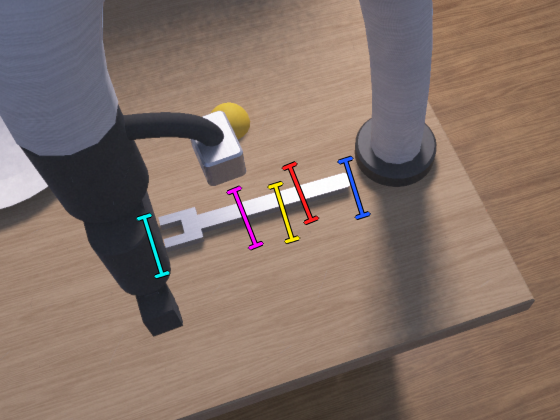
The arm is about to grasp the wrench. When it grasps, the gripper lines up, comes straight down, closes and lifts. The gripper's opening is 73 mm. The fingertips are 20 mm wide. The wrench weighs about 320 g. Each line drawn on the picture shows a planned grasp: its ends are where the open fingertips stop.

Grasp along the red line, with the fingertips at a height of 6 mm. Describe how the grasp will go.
It's held firmly, and lifts cleanly.
